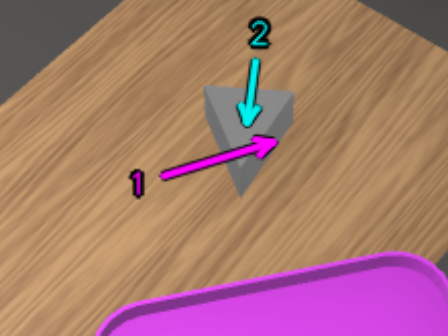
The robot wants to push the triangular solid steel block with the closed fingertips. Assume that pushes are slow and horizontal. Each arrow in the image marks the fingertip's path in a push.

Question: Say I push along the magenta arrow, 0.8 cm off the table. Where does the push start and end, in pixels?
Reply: From (163, 175) to (272, 142)

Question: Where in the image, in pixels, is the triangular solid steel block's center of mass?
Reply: (246, 129)

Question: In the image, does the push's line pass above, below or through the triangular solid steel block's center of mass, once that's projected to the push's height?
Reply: Below it

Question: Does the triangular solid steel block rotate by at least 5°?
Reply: Yes
